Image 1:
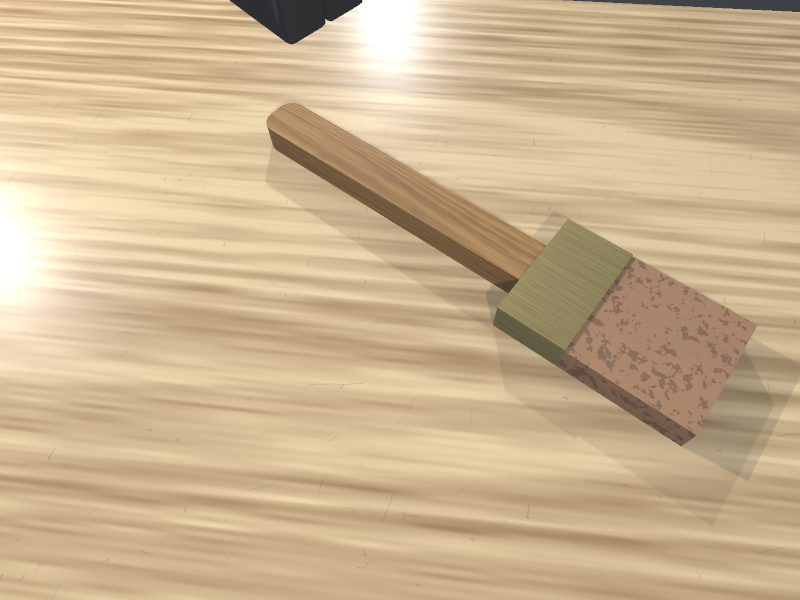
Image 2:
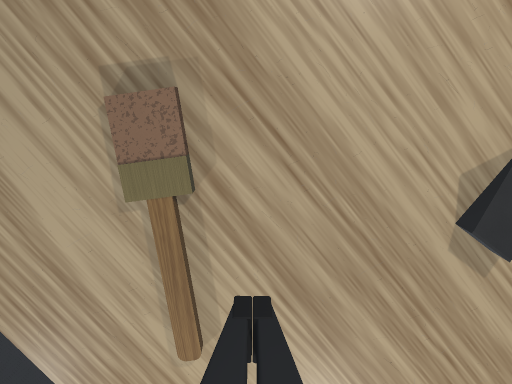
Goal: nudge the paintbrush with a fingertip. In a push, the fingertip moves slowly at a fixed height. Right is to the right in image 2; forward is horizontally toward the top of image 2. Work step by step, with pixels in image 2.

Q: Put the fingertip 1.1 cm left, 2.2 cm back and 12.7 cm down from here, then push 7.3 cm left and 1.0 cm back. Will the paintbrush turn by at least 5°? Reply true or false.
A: Center of mass: [162, 204]
Path: [237, 253] to [137, 267]
Looking along the push, its line passes 4.4 cm left of the center of mass.
Pushing on the left turns it clockwise.
Answer: true
